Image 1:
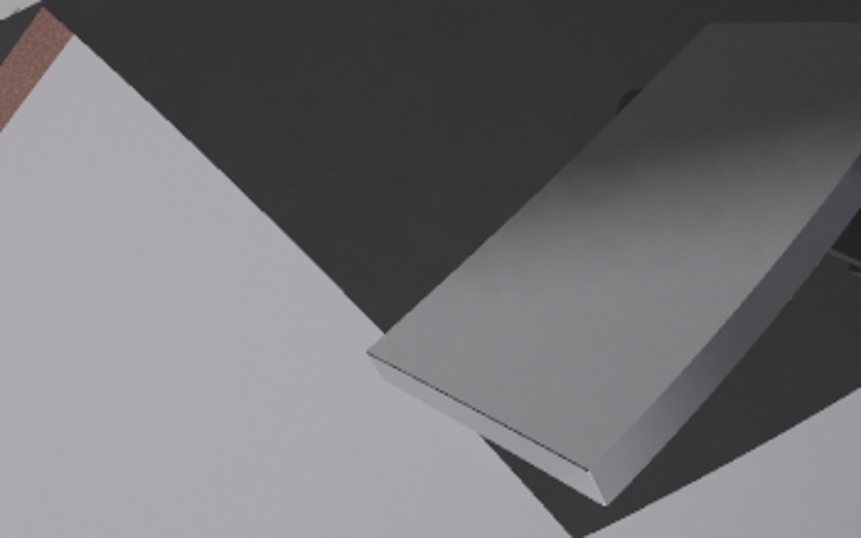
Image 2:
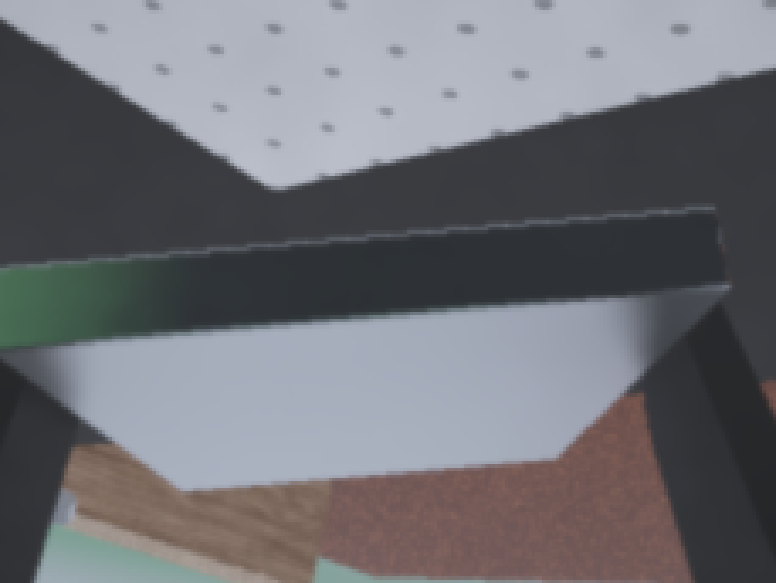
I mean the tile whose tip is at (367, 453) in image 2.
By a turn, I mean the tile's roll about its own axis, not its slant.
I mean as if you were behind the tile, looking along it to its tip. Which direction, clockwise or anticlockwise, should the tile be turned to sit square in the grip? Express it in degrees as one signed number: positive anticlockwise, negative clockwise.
-5
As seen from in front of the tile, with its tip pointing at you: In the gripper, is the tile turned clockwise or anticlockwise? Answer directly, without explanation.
Clockwise
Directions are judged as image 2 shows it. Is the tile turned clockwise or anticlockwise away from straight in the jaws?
Anticlockwise
